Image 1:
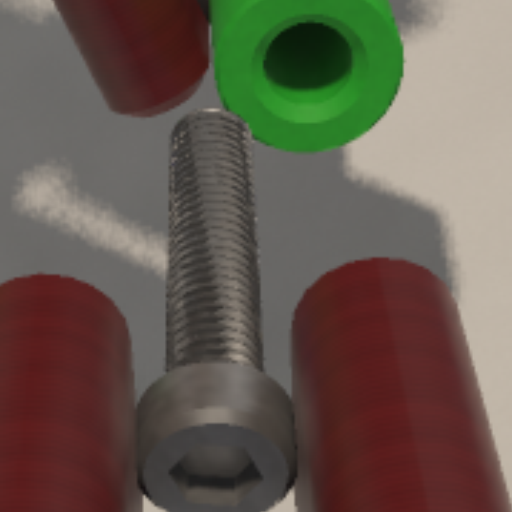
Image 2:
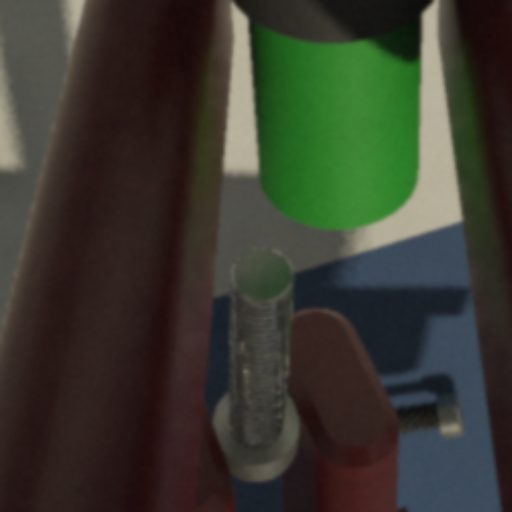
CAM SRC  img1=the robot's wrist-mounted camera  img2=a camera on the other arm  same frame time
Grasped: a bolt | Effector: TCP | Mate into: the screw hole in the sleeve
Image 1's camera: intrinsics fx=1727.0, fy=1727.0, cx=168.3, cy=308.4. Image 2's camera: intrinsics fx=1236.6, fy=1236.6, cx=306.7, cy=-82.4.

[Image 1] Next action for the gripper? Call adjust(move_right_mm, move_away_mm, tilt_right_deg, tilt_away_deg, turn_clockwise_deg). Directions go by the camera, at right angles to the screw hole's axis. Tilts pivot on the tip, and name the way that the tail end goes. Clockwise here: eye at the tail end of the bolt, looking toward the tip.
adjust(7.7, 0.2, 2, -9, 0)
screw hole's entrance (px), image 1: (309, 69)
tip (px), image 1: (211, 140)
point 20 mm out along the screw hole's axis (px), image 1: (332, 192)
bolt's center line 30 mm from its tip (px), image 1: (215, 441)
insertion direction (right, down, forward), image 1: [-0.01, -0.52, 0.85]
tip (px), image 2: (262, 273)
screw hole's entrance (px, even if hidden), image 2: (338, 172)
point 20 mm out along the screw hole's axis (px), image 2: (342, 319)
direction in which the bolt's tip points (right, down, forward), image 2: [0.05, -0.75, -0.66]
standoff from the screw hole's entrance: 10.4 mm
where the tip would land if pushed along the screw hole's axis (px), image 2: (256, 193)
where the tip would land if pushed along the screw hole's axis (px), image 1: (207, 80)
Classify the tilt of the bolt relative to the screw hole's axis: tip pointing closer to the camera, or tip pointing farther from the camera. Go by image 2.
closer
